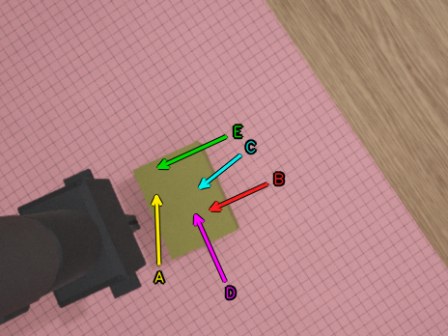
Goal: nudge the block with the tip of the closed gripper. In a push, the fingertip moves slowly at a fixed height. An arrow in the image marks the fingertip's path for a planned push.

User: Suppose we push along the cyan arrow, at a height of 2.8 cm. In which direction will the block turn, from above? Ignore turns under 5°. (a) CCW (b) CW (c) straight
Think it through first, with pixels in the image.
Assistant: The push goes from (240, 155) to (200, 187).
In the image, it goes mostly left.
The center of mass is at (187, 199).
The push's line passes through the center of mass.
Pushing left, through the center of mass, slides it with almost no turn.
Answer: c
